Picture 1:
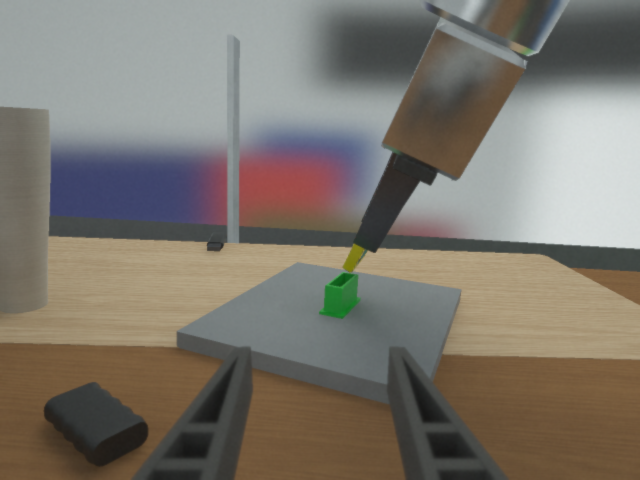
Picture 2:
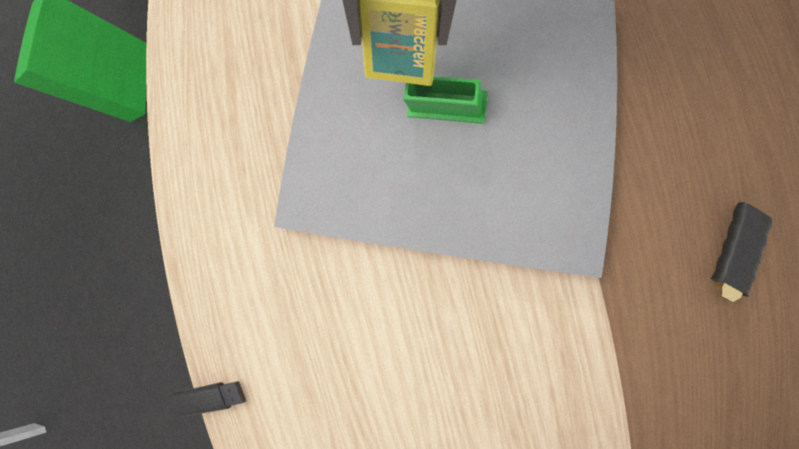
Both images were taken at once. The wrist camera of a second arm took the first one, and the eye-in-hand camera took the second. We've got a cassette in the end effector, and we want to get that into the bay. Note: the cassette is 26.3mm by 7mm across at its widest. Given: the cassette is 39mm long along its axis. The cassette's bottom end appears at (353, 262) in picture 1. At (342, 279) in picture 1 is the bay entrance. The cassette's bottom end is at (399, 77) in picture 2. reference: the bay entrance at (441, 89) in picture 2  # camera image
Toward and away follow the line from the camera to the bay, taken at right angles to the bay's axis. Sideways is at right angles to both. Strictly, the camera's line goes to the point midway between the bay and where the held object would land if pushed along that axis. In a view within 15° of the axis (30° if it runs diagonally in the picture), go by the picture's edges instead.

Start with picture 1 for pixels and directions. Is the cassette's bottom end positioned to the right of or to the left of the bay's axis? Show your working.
Bottom at (353, 262), bay at (342, 279)
Gap along the axis ≈ 6.7 mm
Pushed straight in, it lands at (352, 272)
Its miss has a component of 9.6 px to the right
Scale that way ≈ 1.59 px/mm
Offset = 9.6 / 1.59 = 6.0 mm
Answer: Right

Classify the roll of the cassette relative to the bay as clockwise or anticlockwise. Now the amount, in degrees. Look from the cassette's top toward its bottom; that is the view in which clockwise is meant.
1° anticlockwise

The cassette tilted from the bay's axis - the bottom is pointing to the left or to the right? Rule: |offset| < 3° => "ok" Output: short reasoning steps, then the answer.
Bottom at (353, 262)
10 mm back along its center line: (359, 250)
If it were straight, that would be at (354, 247)
The difference has a component of 5.4 px to the right
At about 1.59 px/mm, that's 5.4 / 1.59 = 3.4 mm
Its top leans asin(3.4 / 10) = 20° that way, so its bottom points to the left
Answer: Left

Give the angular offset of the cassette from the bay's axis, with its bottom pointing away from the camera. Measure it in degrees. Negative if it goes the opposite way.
18

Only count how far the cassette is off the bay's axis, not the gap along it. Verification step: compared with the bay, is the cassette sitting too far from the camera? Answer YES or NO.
YES

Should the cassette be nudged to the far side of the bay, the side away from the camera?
No

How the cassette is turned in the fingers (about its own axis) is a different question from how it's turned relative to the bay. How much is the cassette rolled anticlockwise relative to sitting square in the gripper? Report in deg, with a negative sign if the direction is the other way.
-11
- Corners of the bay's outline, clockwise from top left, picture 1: (328, 284), (343, 272), (355, 274), (340, 287)
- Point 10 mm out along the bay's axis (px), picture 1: (343, 263)
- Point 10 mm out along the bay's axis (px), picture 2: (437, 79)
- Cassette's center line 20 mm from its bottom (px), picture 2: (399, 38)
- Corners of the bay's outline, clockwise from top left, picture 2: (409, 78), (476, 82), (474, 101), (407, 96)
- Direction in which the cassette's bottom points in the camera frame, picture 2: [0.00, 0.44, 0.90]
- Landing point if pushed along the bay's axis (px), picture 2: (403, 84)
